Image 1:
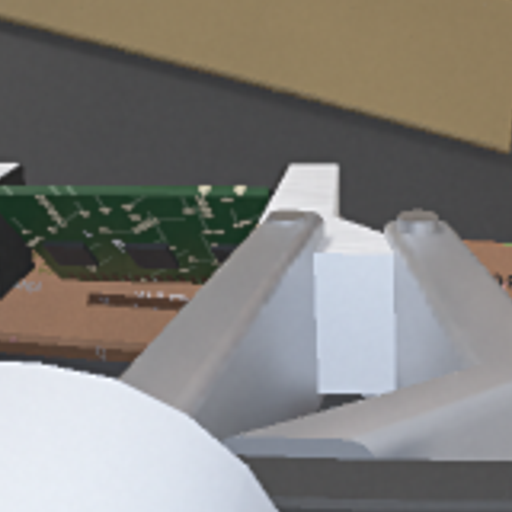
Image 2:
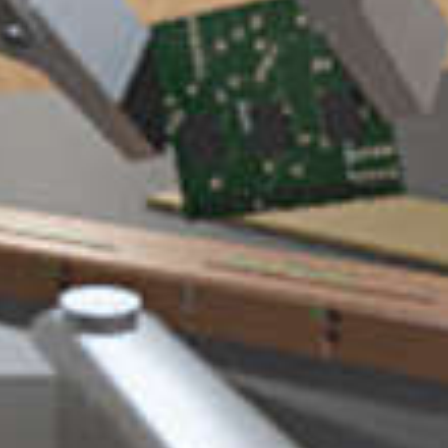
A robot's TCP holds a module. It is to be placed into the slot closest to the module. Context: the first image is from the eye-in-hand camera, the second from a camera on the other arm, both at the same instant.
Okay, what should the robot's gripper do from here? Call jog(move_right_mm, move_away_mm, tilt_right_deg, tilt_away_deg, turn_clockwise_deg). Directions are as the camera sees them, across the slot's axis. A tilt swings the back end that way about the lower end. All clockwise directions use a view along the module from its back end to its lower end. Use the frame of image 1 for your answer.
jog(5.1, -1.0, 14, -1, -2)
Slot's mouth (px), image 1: (205, 306)
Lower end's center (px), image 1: (177, 279)
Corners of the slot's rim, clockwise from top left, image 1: (88, 292), (322, 307), (322, 320), (87, 304)
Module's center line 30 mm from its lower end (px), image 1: (129, 206)
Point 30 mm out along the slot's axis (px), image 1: (209, 245)
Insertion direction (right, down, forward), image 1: [-0.22, 0.42, 0.88]
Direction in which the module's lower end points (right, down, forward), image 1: [0.01, 0.43, 0.90]
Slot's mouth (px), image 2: (314, 282)
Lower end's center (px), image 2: (291, 210)
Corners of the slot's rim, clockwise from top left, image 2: (198, 265), (206, 262), (439, 300), (432, 303)
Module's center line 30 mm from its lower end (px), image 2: (258, 33)
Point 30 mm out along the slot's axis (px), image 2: (319, 103)
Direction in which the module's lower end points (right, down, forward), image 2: [0.19, 0.98, 0.07]
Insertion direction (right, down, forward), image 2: [0.02, 0.97, 0.23]
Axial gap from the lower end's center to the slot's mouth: 11 mm
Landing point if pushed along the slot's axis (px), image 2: (289, 276)
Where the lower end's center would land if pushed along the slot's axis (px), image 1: (177, 300)
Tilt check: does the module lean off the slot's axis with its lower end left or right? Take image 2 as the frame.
Right
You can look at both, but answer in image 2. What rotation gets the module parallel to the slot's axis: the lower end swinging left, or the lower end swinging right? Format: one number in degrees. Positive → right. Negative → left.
-12
